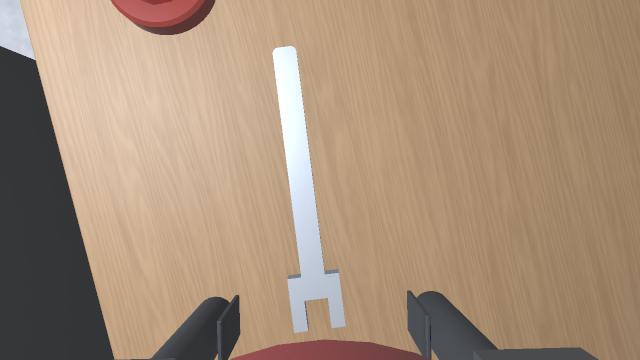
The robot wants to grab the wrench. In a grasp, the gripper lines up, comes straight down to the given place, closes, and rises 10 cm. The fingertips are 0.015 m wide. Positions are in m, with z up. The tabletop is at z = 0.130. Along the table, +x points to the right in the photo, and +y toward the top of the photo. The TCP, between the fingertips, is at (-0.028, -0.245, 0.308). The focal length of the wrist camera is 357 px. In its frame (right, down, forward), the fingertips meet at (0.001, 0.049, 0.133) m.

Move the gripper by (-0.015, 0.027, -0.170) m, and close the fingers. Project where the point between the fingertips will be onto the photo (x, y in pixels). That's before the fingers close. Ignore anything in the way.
(304, 202)

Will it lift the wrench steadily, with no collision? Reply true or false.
true
